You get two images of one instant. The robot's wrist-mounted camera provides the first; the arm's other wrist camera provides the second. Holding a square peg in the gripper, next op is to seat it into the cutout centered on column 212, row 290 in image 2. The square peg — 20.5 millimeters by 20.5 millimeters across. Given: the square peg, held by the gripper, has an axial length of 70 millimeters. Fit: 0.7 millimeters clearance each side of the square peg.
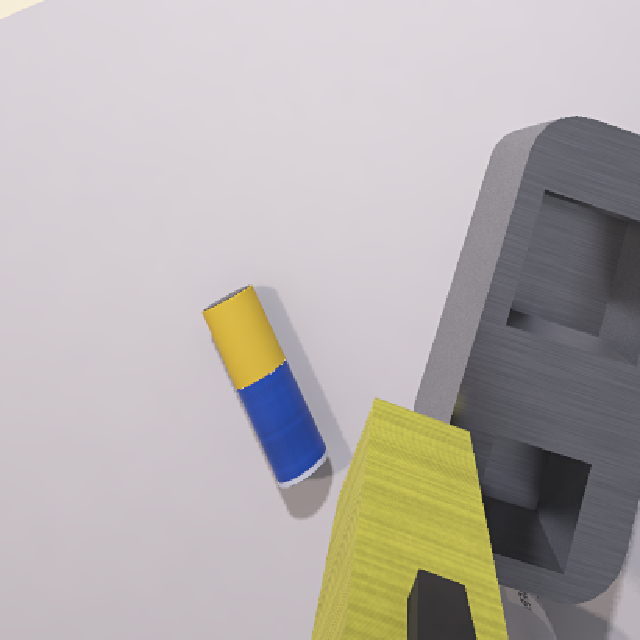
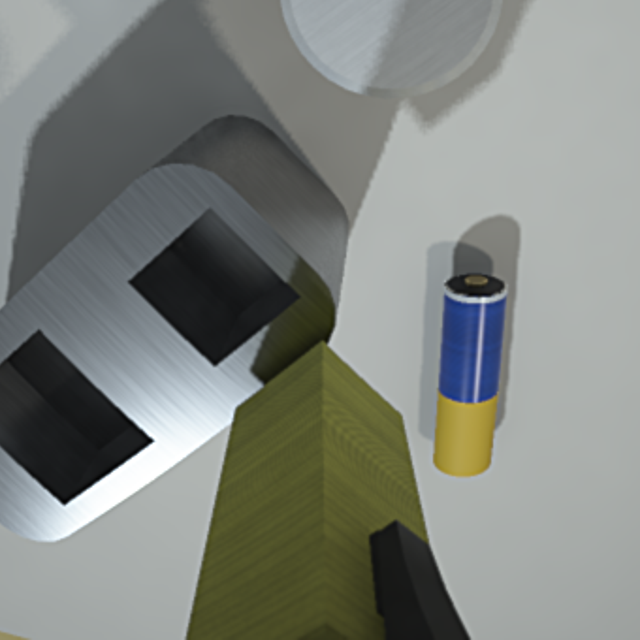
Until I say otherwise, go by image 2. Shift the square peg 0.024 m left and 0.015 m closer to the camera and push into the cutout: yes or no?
No. Swing the square peg's tail end 4° left and 4° farther from the camera, pivoting on its tip. Twist it 2° counterclockwise, as seen from its tail end. Then make that move, and guide it straight in.
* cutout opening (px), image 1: (529, 503)
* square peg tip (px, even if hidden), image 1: (404, 462)
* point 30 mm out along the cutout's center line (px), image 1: (576, 609)
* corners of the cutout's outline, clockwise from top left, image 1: (495, 433), (591, 464), (563, 574), (464, 544)
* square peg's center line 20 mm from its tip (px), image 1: (403, 531)
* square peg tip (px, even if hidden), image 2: (318, 411)
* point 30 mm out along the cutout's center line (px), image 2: (166, 370)
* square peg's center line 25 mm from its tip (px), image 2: (318, 489)
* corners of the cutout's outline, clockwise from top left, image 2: (127, 282), (210, 206), (301, 296), (214, 367)
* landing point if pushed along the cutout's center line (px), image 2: (320, 402)
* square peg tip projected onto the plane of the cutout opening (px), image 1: (403, 454)
